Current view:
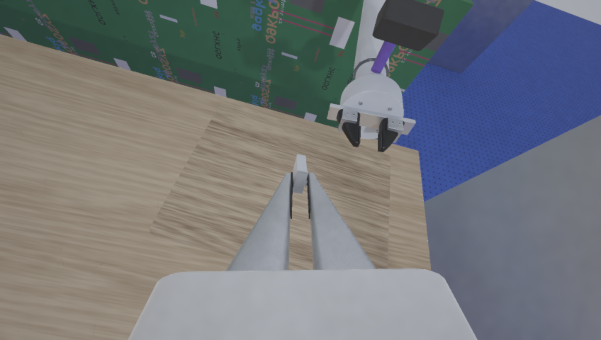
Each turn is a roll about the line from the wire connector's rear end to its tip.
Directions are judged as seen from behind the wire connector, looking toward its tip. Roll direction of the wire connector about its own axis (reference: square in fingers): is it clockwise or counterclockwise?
clockwise
